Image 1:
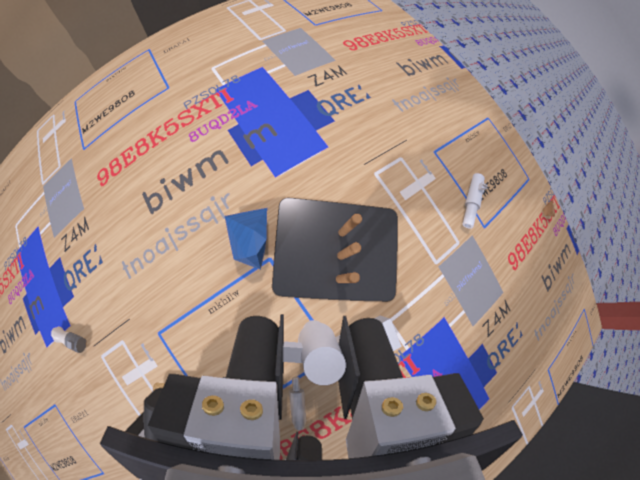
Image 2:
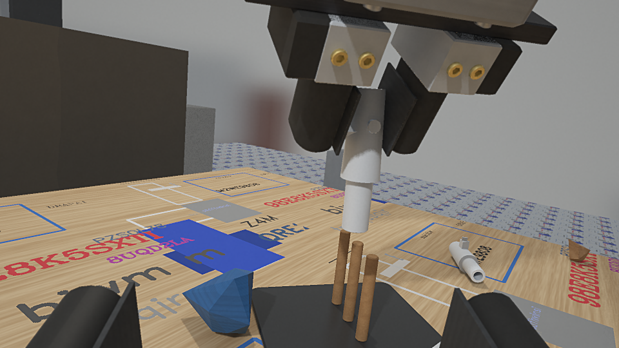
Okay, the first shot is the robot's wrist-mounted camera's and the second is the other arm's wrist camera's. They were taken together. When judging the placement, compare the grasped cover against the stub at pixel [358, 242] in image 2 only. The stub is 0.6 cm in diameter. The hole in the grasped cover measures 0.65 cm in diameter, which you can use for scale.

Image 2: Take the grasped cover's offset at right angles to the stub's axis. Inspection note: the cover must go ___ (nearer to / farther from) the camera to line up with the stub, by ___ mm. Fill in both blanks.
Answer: Farther from, 50.8 mm
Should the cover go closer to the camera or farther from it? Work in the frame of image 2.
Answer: Farther
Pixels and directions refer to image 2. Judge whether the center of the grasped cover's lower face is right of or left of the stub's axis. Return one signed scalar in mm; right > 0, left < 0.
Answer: -2.2
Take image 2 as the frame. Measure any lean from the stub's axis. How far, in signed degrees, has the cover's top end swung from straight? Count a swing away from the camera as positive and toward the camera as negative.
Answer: -2°
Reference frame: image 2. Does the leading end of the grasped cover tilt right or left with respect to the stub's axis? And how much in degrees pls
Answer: right, 1°
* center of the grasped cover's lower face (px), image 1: [313, 330]
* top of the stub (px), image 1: [356, 247]
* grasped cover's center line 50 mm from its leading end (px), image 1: [323, 363]
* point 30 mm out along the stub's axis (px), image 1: [372, 239]
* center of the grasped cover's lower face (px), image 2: [354, 228]
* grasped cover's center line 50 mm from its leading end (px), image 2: [368, 97]
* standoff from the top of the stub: 23.7 mm
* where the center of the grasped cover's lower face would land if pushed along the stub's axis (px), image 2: [347, 285]
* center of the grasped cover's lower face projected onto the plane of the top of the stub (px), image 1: [309, 323]
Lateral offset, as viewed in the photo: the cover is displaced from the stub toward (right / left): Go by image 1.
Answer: Left
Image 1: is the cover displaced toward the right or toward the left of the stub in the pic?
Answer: toward the left
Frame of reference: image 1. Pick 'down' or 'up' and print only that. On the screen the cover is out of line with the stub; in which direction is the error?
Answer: down
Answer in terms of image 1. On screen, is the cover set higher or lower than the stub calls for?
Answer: lower
